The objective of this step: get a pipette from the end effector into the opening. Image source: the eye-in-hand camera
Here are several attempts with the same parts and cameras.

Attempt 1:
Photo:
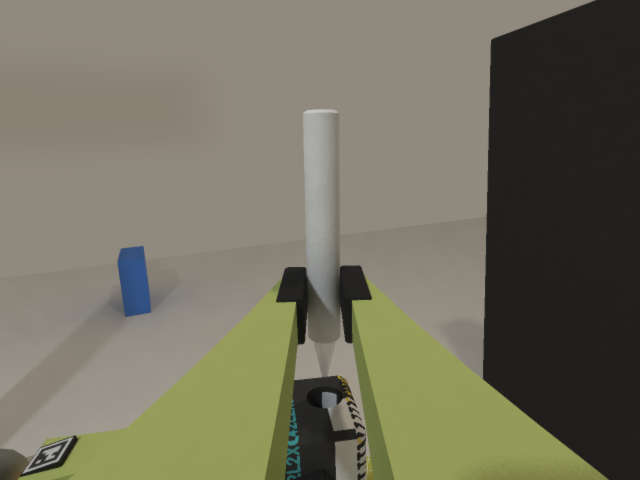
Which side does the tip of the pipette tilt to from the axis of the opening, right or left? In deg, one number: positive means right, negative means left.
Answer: -0.8
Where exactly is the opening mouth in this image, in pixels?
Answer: [324, 396]
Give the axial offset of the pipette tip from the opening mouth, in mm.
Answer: 9 mm

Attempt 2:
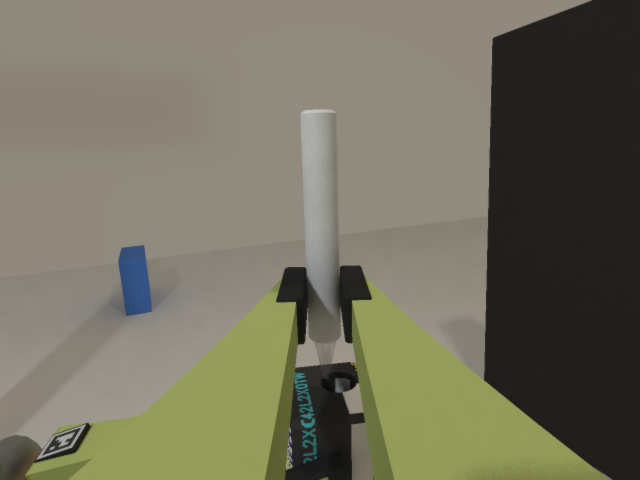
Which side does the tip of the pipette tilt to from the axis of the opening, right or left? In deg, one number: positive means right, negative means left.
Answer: 0.0
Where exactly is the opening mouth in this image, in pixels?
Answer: [338, 381]
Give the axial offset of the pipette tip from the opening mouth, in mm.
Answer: 4 mm

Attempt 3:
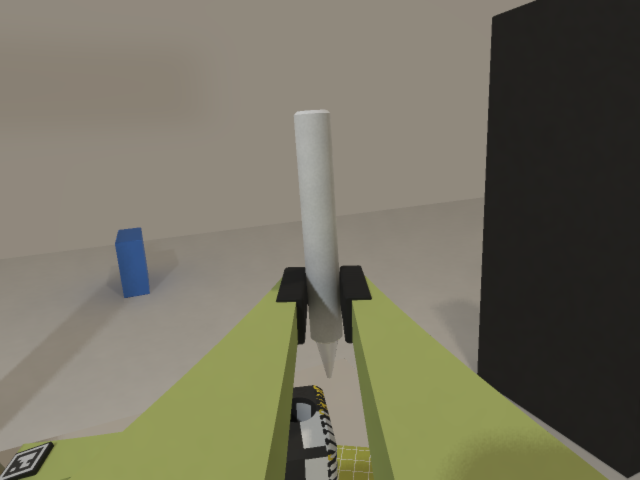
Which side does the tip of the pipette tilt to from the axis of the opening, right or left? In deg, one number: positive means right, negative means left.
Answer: +1.9
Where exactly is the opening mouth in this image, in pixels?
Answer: [297, 409]
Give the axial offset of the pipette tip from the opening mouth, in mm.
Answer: 11 mm

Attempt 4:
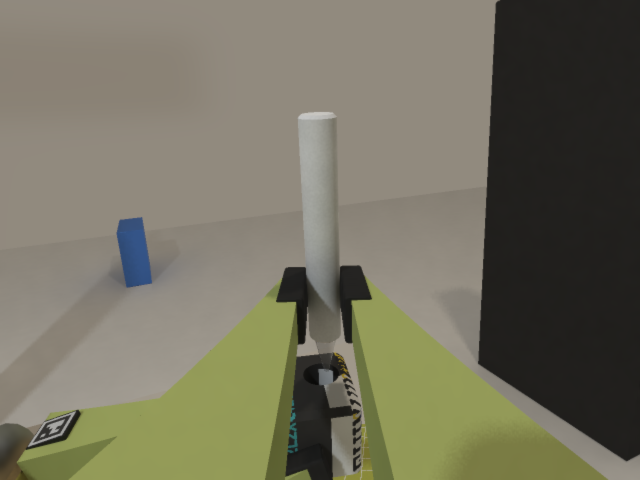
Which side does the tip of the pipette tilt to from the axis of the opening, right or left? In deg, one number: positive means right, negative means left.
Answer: +0.3
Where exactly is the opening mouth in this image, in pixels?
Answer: [321, 373]
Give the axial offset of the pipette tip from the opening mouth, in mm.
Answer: 2 mm

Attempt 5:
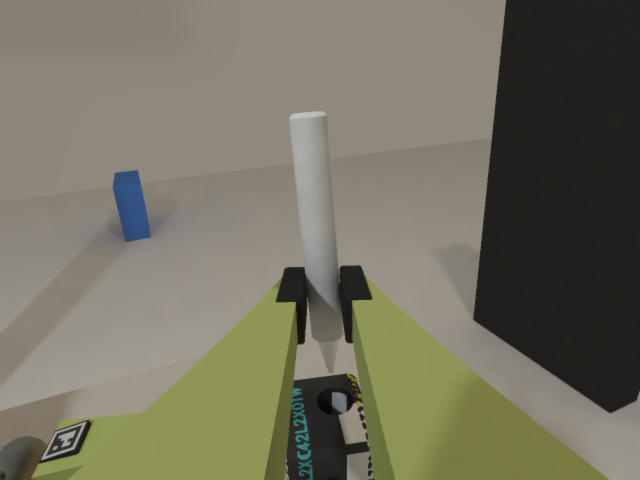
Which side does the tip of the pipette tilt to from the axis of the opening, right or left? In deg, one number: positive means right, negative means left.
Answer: +3.4
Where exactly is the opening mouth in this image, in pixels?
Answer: [335, 400]
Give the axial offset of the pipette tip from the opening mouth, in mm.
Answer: 10 mm

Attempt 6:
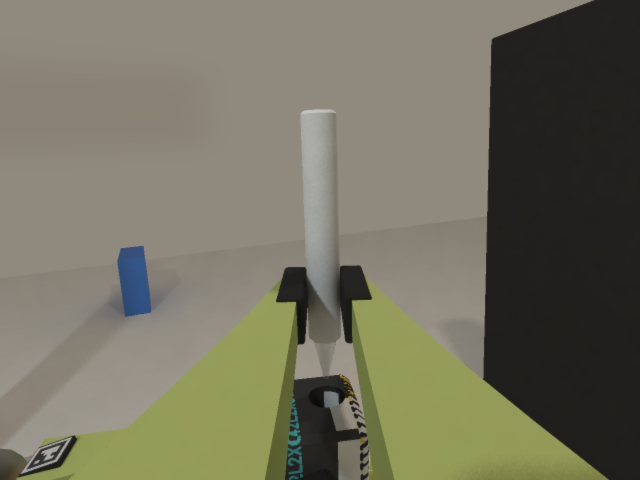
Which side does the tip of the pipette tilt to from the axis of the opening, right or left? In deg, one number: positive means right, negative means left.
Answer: 0.0
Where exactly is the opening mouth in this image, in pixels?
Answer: [326, 396]
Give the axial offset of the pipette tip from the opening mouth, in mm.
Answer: 8 mm
